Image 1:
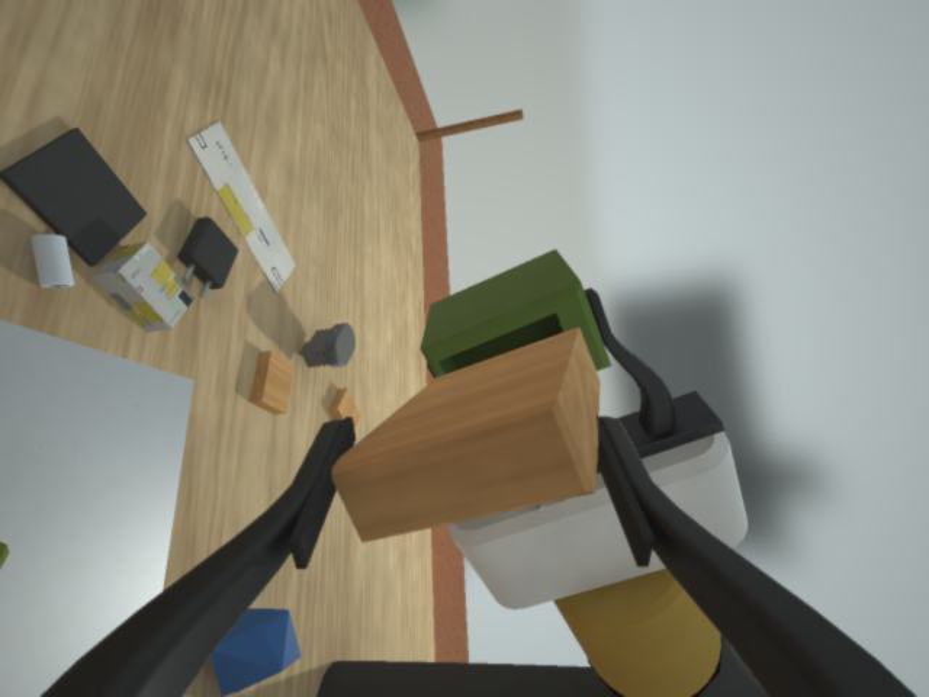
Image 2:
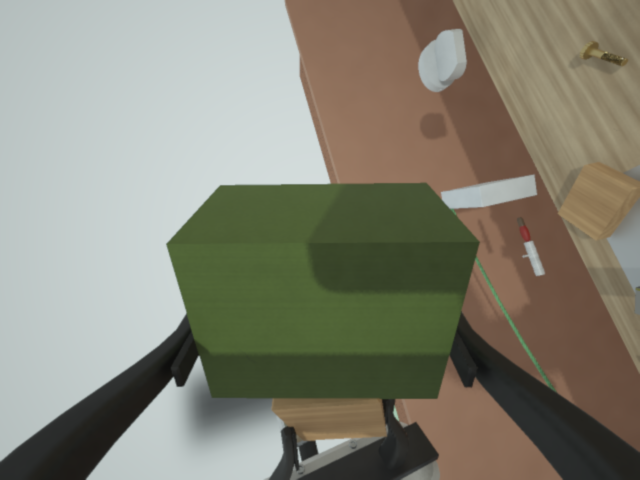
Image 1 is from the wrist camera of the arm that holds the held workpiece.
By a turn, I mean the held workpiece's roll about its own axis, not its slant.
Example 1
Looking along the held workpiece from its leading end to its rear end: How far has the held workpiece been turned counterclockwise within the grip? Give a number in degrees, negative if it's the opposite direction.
-23

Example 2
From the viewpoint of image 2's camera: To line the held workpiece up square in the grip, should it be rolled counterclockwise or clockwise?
counterclockwise

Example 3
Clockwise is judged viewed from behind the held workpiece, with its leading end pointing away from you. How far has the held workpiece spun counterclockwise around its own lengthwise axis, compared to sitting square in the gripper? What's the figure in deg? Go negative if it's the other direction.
23

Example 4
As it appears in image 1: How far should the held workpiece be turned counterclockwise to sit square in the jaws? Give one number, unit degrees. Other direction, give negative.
-23
